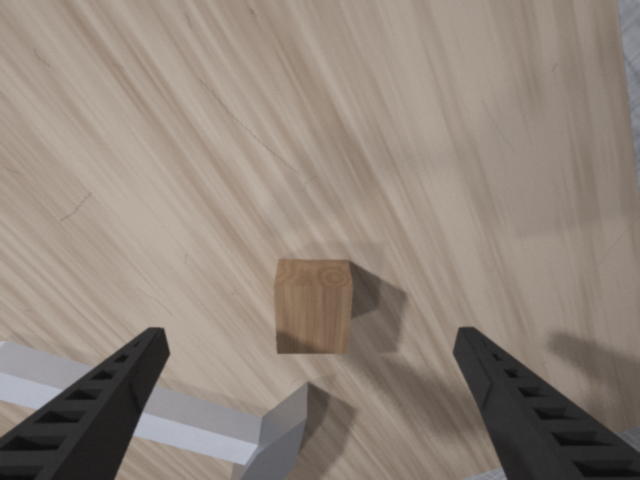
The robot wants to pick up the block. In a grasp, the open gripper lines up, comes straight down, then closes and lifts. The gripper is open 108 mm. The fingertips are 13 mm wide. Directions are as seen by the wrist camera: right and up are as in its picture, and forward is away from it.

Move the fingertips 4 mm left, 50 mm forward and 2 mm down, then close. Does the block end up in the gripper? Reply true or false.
true

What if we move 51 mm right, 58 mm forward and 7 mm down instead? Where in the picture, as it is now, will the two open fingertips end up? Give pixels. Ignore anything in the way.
(308, 321) and (506, 321)

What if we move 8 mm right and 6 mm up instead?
(188, 323) and (474, 323)

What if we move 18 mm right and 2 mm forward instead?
(217, 338) and (499, 337)

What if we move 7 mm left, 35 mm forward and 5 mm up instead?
(184, 309) and (411, 309)
